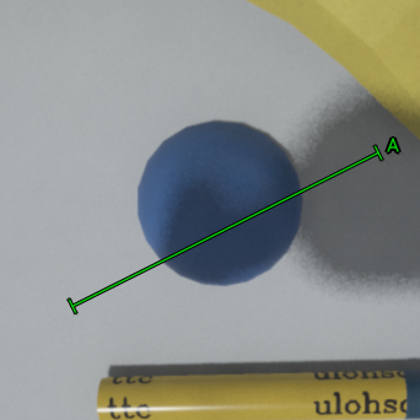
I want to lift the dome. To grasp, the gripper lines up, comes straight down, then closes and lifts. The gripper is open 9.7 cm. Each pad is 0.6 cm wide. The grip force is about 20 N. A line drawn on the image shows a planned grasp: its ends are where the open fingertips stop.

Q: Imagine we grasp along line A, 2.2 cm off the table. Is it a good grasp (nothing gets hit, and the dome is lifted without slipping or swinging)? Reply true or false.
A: false
